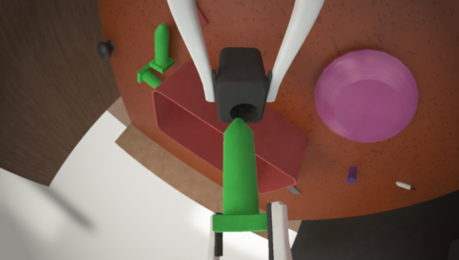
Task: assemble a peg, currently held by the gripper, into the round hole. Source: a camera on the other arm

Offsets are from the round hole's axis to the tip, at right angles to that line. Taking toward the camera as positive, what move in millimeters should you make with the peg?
4.5 mm
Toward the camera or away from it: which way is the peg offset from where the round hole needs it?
Away
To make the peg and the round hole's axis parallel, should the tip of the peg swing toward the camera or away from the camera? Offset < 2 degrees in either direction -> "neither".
neither
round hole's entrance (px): [244, 113]
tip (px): [238, 120]
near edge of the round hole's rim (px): [244, 103]
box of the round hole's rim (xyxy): [229, 103, 258, 121]
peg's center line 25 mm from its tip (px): [239, 152]
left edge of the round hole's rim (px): [229, 113]
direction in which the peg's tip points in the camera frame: [-0.02, -0.84, 0.55]
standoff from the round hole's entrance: 2.6 mm
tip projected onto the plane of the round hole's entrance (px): [238, 117]
